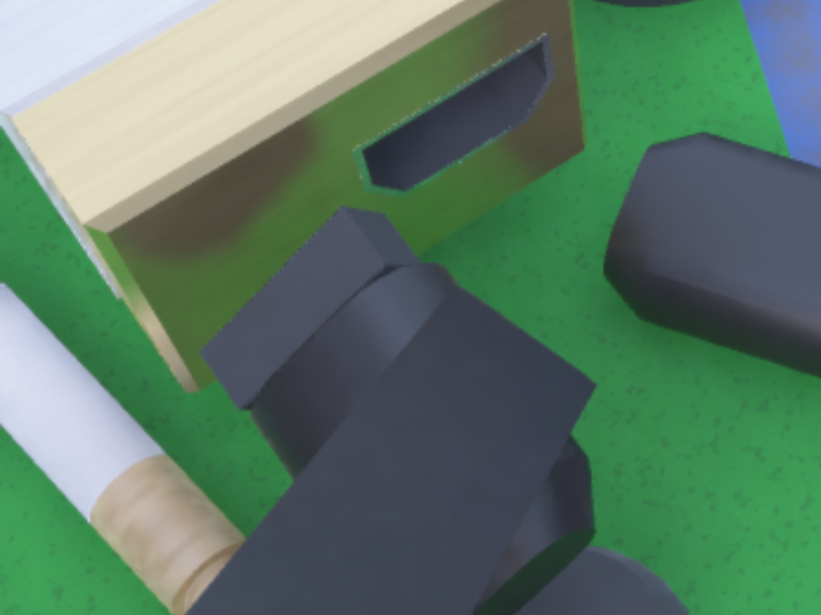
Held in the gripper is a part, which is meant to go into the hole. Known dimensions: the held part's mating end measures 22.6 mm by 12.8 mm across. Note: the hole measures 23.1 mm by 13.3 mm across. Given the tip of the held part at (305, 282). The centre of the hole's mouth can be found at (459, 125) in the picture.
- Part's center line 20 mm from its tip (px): (408, 426)
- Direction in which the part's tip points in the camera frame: [-0.60, -0.73, 0.31]
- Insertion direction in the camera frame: [-0.60, -0.72, 0.34]
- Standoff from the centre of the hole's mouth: 0.67 cm
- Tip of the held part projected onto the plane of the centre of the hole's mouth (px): (272, 236)
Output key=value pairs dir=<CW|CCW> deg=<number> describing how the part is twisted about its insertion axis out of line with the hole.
dir=CCW deg=31.2
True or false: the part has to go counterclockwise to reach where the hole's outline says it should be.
False.
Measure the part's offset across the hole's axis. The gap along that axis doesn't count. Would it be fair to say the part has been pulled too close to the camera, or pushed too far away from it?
pulled
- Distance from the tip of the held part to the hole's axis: 2.38 cm
